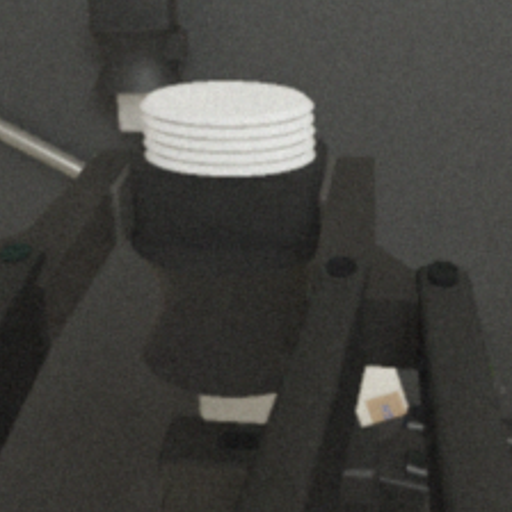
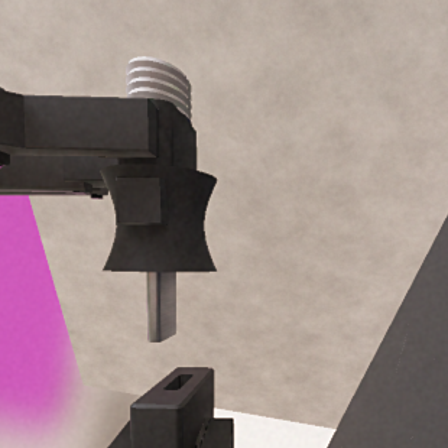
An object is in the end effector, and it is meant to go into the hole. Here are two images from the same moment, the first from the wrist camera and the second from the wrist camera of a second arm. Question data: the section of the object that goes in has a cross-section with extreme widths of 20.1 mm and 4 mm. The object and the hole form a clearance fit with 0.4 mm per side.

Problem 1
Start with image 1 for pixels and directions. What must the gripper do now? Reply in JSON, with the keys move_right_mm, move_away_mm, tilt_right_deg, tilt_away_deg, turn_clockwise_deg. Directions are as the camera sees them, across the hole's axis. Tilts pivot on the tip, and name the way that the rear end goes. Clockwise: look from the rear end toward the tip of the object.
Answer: {"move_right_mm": 3.1, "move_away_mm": 4.7, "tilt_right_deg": 0, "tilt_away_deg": 0, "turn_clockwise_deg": 0}
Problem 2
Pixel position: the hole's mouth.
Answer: (263, 442)
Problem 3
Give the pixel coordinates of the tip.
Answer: (247, 415)
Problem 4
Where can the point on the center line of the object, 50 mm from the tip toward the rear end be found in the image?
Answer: (233, 213)
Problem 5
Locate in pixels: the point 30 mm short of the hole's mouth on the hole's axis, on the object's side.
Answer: (256, 333)
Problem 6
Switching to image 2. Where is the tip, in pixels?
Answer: (162, 337)
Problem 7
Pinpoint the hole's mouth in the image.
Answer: (179, 381)
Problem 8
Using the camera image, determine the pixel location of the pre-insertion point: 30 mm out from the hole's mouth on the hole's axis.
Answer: (178, 280)
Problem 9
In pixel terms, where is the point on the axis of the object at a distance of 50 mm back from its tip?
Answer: (161, 166)
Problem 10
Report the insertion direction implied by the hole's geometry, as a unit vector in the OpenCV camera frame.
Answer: [-0.01, 0.99, 0.10]
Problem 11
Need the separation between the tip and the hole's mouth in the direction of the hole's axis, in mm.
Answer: 12.9 mm
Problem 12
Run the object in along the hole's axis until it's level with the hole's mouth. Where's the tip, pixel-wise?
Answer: (163, 379)
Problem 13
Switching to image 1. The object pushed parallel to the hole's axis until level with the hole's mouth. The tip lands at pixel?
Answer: (250, 461)
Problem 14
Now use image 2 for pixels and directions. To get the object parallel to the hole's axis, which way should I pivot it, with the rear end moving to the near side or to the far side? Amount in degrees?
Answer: 0.0 deg
